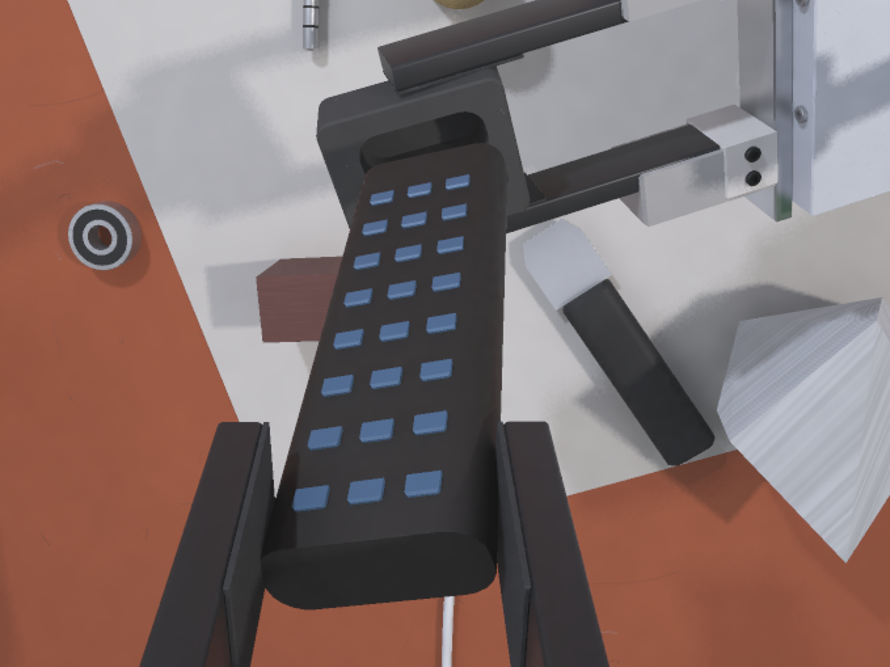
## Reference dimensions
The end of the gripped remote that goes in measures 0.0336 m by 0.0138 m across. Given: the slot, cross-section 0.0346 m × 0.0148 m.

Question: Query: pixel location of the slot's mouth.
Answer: (423, 149)
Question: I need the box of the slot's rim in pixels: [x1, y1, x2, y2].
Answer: [359, 112, 488, 184]
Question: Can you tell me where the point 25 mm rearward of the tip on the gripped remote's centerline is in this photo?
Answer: (425, 238)
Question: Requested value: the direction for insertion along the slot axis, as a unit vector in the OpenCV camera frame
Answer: [-0.05, -0.56, 0.83]
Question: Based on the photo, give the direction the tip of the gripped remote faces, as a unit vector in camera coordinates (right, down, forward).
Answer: [0.09, -0.59, 0.80]
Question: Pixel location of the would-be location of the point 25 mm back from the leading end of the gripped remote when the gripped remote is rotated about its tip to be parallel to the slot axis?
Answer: (443, 233)
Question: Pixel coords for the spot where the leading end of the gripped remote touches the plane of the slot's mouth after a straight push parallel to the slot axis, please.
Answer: (426, 122)
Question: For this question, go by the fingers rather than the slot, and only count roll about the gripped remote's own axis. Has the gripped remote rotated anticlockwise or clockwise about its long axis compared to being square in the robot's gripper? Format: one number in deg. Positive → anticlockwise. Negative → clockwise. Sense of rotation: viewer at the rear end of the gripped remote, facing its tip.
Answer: +16.6
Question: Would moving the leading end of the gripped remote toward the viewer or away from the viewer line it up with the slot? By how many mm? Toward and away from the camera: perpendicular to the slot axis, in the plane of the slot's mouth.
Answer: 7 mm away
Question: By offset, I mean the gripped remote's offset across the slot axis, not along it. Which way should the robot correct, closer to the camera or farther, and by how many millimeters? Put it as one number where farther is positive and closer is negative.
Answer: +7 mm
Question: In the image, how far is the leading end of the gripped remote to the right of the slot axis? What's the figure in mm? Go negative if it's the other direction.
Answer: +2
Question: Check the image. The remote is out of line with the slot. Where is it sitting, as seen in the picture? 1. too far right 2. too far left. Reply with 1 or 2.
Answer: 1
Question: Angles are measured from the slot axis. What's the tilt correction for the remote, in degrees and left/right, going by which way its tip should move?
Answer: 8.6° left
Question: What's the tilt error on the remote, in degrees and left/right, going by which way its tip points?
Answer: 8.6° right
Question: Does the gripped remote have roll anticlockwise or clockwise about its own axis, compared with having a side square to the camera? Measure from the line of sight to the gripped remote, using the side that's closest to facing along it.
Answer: anticlockwise
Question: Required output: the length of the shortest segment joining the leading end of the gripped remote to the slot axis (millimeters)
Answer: 7
